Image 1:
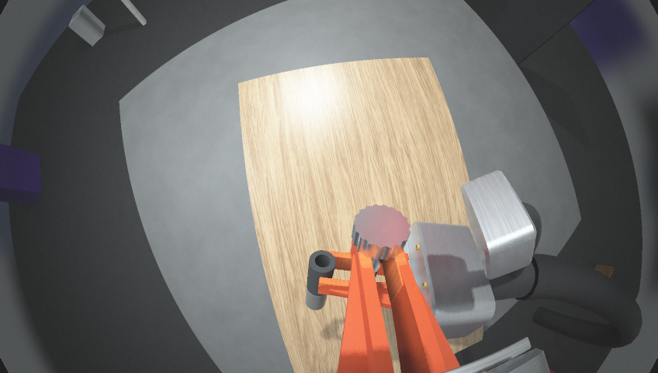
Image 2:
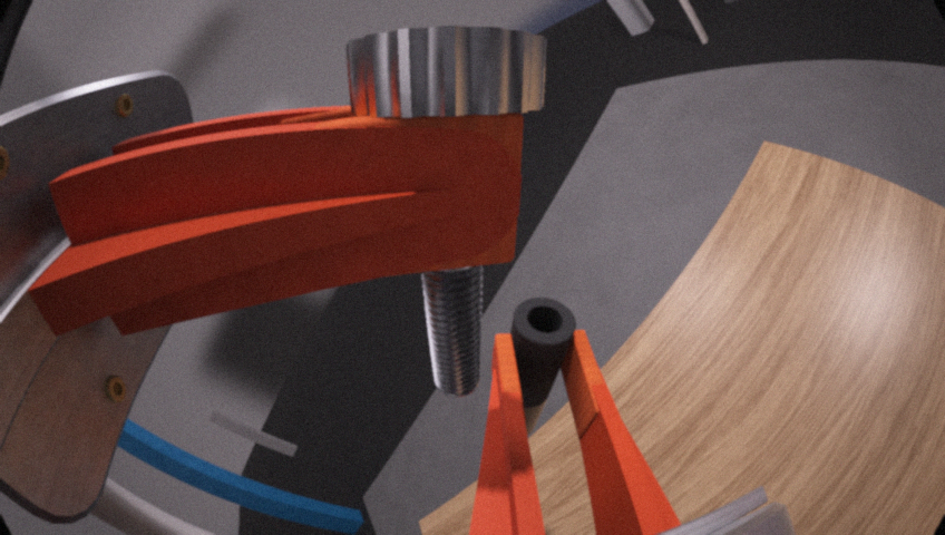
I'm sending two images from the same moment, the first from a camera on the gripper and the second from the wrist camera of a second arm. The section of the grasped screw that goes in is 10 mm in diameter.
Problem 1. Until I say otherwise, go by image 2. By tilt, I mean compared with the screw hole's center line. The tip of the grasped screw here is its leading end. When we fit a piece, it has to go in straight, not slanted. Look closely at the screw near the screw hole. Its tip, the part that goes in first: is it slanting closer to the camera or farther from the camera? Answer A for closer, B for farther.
A
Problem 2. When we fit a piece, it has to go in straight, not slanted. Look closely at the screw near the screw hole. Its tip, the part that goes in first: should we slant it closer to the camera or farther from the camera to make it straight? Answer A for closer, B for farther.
B
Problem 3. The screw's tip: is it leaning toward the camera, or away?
toward
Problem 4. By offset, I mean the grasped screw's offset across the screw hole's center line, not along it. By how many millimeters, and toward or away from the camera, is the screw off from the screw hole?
32 mm toward the camera.
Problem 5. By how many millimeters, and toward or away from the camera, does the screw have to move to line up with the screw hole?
32 mm away from the camera.
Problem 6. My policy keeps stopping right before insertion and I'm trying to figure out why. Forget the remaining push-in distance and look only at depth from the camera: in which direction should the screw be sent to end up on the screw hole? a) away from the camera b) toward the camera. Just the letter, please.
a
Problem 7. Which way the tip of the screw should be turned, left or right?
It should be turned to the left.
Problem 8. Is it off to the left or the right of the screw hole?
left
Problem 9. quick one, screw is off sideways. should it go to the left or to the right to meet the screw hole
to the right
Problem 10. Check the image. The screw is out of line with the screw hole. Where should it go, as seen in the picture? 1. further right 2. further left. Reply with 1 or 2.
1
